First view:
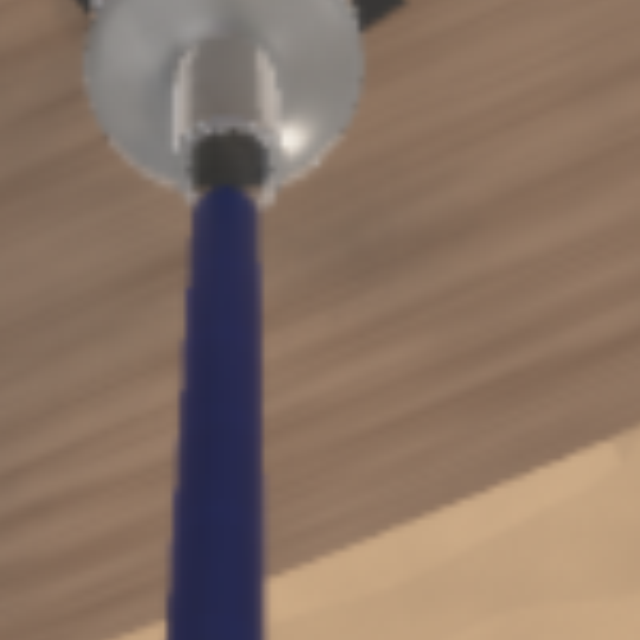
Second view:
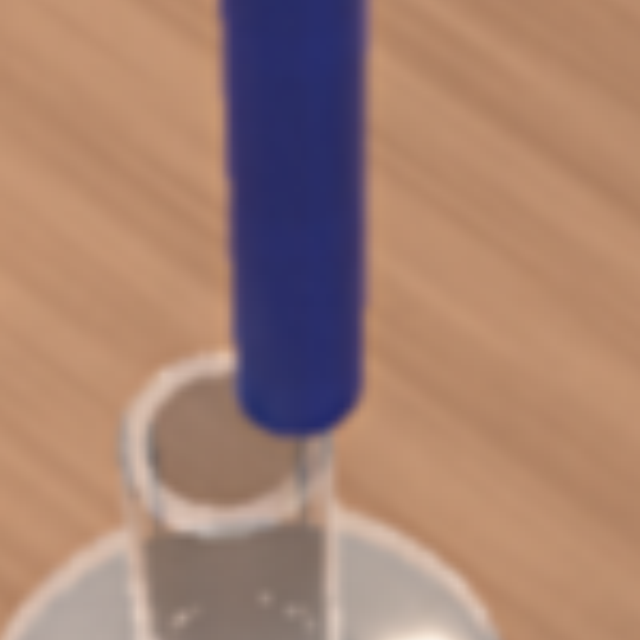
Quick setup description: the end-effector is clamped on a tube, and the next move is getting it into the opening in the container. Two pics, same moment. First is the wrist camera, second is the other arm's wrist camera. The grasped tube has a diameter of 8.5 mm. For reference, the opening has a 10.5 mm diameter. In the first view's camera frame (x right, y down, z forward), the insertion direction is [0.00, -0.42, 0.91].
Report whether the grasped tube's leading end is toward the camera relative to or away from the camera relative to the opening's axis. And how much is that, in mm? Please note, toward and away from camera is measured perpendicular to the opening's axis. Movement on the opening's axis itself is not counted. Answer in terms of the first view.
away, 5.2 mm
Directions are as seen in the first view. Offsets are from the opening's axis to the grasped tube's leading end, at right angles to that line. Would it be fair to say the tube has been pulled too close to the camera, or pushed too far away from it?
pushed
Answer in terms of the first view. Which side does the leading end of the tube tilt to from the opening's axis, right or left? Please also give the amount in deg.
right, 1°
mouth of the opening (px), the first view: [228, 167]
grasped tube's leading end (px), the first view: [225, 218]
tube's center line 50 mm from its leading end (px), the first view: [221, 421]
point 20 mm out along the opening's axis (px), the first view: [232, 233]
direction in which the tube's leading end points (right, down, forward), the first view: [0.03, -0.43, 0.90]
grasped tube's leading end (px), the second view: [299, 382]
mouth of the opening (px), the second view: [224, 439]
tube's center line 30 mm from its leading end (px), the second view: [295, 90]
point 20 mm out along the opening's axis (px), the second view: [211, 253]
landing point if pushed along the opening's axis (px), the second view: [300, 416]
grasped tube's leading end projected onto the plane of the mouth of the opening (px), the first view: [225, 206]
